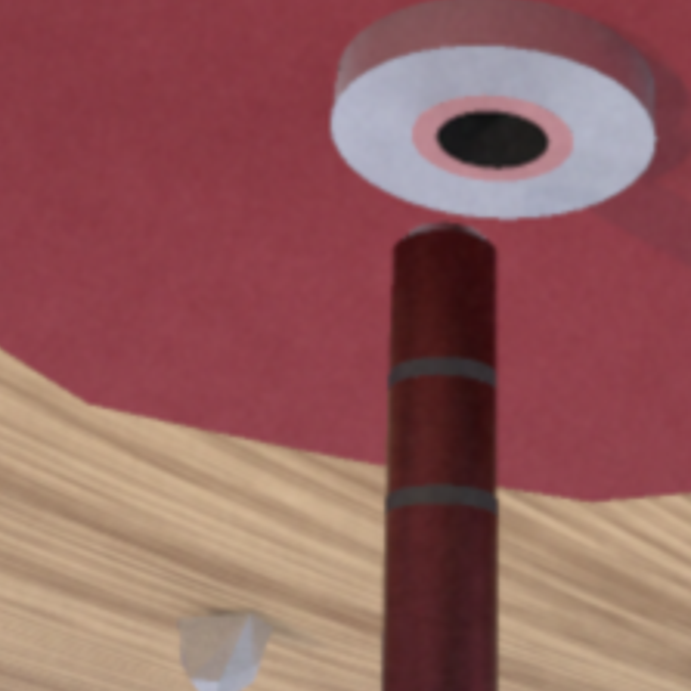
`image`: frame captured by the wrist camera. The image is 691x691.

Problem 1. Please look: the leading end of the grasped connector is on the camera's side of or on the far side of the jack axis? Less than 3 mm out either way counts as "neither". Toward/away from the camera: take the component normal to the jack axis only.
neither

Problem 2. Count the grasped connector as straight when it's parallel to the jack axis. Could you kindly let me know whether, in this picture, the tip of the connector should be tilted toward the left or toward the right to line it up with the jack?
The tip should be tilted toward the right.

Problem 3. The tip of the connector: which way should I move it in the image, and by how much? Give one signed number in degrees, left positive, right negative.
-3°

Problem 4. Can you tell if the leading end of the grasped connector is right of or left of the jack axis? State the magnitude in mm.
Left, 2 mm

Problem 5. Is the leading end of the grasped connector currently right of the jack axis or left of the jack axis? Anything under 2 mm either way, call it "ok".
Left
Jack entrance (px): [492, 140]
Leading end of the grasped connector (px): [445, 238]
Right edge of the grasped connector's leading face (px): [481, 239]
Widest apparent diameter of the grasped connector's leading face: 72 px
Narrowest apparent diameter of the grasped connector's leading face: 31 px
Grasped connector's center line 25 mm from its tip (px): [440, 648]
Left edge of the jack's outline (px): [435, 135]
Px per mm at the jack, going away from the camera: 8.4
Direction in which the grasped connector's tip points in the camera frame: [-0.01, -0.84, 0.54]

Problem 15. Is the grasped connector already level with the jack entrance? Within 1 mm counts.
No
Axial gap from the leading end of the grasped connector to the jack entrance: 7 mm
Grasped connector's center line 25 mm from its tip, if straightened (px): [412, 644]
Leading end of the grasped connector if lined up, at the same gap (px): [486, 234]
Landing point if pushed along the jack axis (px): [452, 144]
